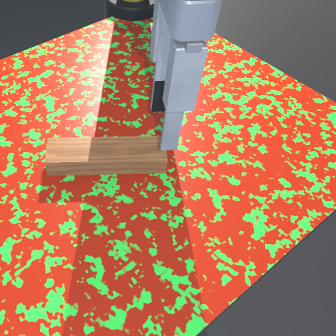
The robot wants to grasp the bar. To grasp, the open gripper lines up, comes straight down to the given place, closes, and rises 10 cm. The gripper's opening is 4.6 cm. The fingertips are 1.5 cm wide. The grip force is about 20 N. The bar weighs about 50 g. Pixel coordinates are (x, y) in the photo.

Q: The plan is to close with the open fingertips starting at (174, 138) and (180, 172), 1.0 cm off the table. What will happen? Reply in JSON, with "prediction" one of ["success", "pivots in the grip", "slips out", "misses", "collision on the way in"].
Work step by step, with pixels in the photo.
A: Way in: clear.
Between the pads: nothing. They close 0.6 cm to the side of it.
Answer: {"prediction": "misses"}
